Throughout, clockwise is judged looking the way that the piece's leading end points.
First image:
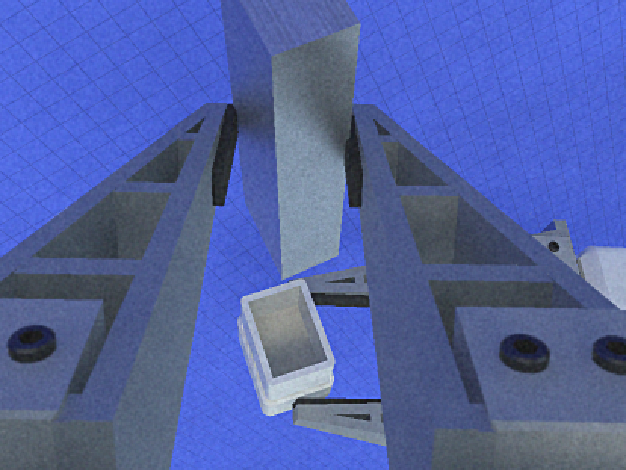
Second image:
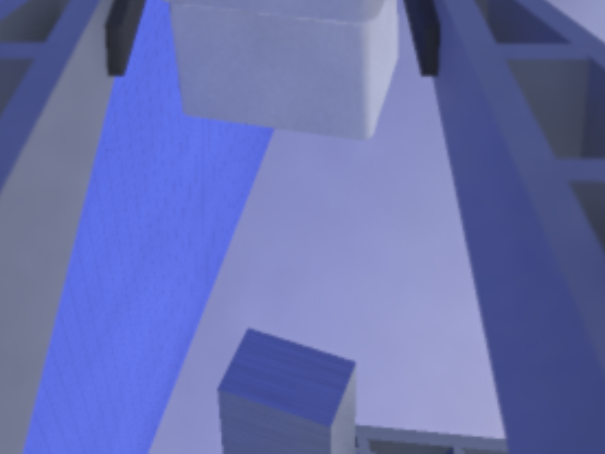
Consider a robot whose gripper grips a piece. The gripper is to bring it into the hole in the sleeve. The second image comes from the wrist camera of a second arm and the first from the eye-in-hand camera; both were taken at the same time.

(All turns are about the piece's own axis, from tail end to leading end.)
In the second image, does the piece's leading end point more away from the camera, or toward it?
Toward
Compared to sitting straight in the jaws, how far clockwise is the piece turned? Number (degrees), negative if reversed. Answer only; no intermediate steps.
-26
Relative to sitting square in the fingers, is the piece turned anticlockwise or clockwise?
Anticlockwise
